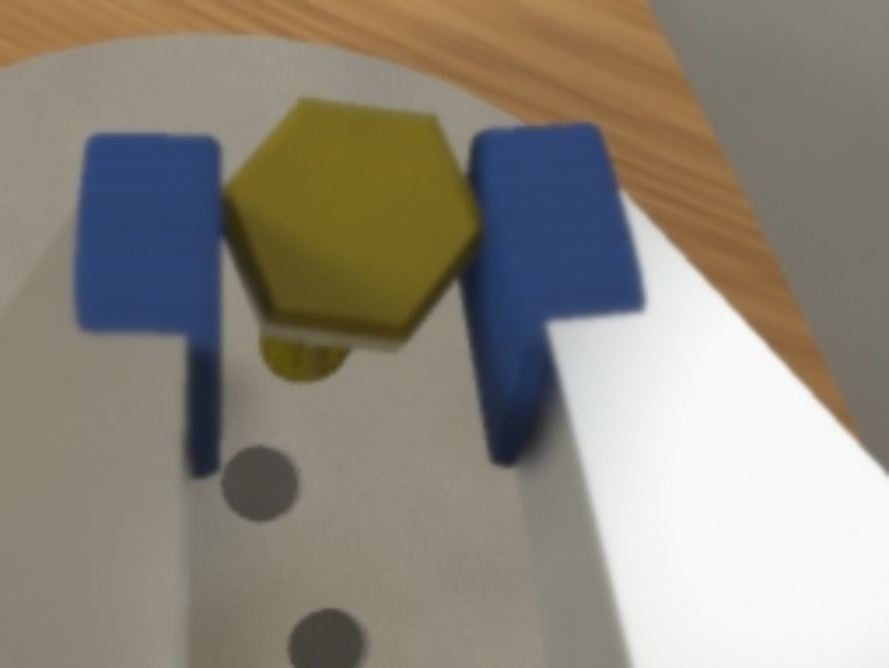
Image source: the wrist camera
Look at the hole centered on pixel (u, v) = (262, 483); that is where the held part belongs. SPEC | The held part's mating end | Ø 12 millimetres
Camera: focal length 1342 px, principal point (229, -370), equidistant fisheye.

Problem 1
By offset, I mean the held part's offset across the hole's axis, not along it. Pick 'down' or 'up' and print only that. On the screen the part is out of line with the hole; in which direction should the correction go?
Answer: down

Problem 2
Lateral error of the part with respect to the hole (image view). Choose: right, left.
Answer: Left

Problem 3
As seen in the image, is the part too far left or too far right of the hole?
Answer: Too far left

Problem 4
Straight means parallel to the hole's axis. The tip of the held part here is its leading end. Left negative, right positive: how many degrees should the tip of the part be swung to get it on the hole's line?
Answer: -9°
